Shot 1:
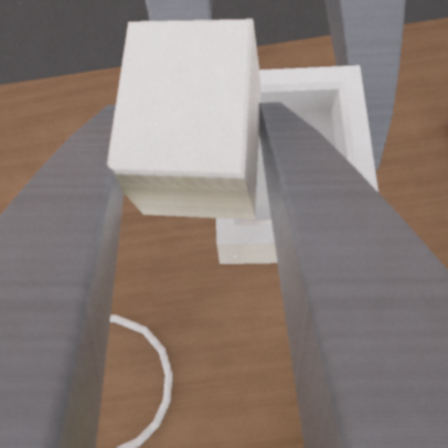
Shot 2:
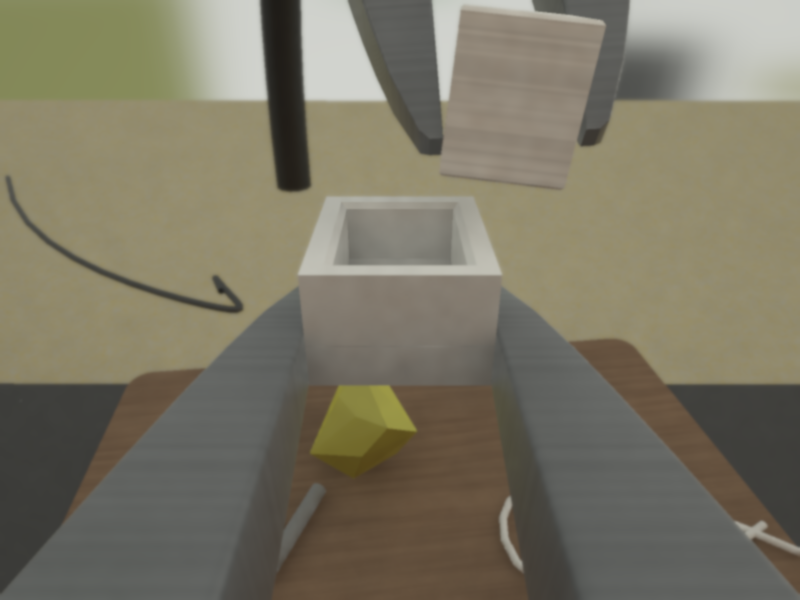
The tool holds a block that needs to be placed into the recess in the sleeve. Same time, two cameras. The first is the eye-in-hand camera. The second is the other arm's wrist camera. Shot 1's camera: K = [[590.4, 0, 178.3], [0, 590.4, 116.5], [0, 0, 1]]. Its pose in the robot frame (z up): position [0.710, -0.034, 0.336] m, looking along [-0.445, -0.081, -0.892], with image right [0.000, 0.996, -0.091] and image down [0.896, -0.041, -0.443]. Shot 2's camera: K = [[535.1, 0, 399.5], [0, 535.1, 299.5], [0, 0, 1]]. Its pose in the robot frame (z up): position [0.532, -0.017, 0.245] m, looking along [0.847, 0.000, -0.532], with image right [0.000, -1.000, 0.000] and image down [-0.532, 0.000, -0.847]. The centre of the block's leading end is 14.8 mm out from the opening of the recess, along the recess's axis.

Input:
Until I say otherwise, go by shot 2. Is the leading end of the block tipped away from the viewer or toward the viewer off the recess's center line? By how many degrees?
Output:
0 degrees
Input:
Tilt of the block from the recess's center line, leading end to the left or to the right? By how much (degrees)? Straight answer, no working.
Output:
5 degrees left
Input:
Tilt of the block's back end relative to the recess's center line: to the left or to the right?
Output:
Right
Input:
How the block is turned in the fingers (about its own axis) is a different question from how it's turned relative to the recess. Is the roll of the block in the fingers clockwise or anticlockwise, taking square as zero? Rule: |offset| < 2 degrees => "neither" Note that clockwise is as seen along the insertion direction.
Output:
Clockwise
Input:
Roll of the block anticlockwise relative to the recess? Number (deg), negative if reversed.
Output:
-6
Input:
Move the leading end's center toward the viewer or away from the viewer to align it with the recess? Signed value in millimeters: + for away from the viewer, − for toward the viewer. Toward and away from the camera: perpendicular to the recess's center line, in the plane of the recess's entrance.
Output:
-7
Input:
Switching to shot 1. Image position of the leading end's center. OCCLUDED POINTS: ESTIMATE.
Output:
(204, 149)
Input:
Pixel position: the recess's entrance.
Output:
(292, 150)
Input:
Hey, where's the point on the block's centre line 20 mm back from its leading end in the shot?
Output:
(190, 115)
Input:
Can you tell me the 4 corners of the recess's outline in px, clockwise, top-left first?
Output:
(234, 90), (339, 86), (356, 216), (240, 219)
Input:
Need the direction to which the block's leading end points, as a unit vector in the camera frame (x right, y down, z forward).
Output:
[0.18, 0.41, 0.90]
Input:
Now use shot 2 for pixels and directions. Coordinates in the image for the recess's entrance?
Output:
(400, 229)
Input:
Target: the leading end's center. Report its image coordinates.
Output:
(496, 162)
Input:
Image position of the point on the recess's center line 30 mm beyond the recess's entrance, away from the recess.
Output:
(400, 96)
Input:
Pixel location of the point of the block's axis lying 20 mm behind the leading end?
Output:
(513, 70)
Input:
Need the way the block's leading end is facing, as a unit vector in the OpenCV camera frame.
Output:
[-0.09, 0.86, 0.50]
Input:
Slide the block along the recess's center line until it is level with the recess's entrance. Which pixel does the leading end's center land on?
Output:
(490, 222)
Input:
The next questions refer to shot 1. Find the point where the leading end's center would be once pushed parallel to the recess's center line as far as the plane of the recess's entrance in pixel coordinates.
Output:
(207, 169)
